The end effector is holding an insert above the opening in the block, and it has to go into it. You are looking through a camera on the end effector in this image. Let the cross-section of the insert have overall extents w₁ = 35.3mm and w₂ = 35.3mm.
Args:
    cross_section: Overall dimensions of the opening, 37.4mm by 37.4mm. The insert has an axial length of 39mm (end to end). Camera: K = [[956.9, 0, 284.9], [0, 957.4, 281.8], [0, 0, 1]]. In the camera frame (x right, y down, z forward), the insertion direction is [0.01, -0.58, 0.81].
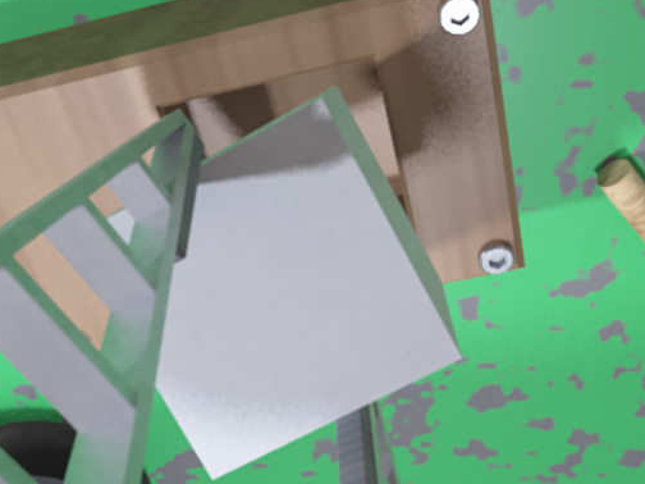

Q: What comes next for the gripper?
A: Swing the insert's back end 5 degrees to the right and 22 degrees away from the viewer, pivoting on its leading end. Turn it 16 degrees clockwise, as seen from its back end. Move the insert 1.9 mm away from the viewer. Then slide it straight in.
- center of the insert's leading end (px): (292, 237)
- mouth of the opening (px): (293, 178)
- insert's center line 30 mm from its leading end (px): (272, 281)
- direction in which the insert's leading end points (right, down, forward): [0.10, -0.24, 0.97]
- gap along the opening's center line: 22.5 mm
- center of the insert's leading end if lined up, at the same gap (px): (293, 246)
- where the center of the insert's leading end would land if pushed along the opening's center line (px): (292, 168)
